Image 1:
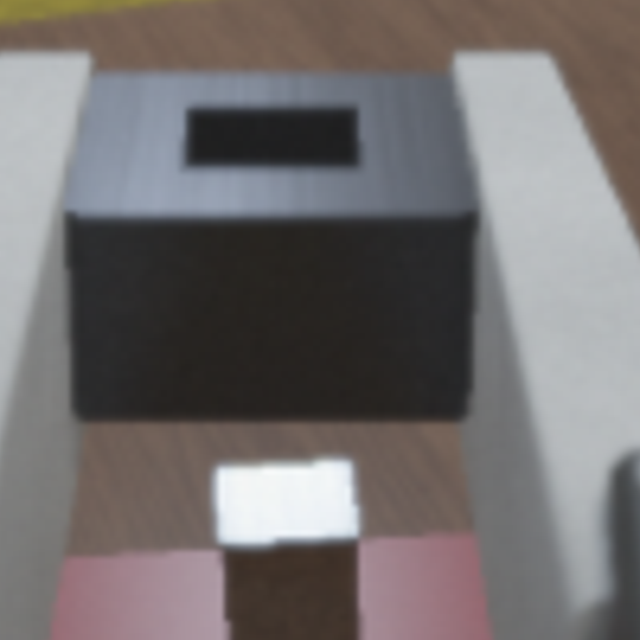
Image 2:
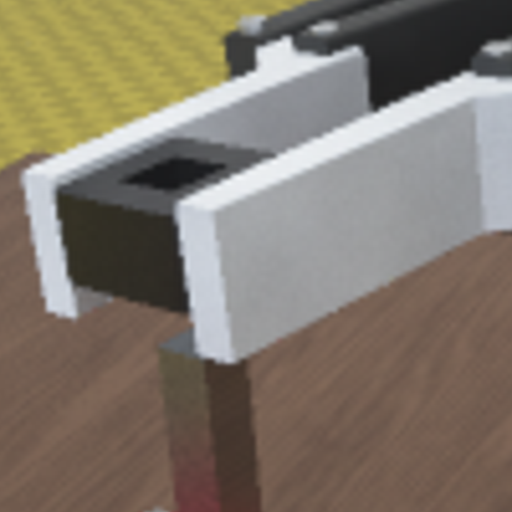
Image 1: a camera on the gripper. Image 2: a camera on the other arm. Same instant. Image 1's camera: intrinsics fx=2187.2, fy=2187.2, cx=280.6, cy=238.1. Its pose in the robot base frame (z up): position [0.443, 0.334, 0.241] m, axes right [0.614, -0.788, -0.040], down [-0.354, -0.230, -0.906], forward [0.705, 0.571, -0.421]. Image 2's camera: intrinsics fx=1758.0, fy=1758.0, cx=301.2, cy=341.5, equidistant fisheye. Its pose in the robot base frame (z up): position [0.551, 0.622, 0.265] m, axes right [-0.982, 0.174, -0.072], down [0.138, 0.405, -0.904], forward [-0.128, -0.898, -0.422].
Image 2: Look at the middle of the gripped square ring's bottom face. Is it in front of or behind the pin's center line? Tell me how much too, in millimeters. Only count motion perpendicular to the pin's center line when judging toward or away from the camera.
In front, 1.2 mm
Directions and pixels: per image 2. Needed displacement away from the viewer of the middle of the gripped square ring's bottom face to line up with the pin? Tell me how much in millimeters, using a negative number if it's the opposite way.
1.2
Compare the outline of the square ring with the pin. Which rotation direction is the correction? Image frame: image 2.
Counterclockwise
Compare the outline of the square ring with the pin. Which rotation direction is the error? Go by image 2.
Clockwise
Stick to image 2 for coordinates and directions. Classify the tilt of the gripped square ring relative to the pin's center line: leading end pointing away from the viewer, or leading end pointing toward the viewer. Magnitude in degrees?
Toward, 1 deg
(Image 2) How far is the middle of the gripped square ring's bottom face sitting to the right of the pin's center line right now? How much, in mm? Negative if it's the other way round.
-0.7
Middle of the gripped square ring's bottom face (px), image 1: (272, 337)
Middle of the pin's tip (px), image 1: (285, 501)
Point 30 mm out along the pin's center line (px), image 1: (265, 56)
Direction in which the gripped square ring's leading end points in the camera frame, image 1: [0.00, 0.92, 0.40]
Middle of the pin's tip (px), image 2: (201, 341)
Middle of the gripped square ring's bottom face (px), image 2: (187, 269)
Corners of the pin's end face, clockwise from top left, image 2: (156, 346), (198, 323), (245, 336), (203, 360)
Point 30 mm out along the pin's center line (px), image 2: (178, 128)
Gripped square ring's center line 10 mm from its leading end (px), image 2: (177, 197)
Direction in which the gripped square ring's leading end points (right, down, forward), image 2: [0.12, 0.91, 0.41]
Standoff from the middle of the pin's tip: 11.1 mm
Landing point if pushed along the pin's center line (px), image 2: (196, 345)
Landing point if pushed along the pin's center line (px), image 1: (279, 491)
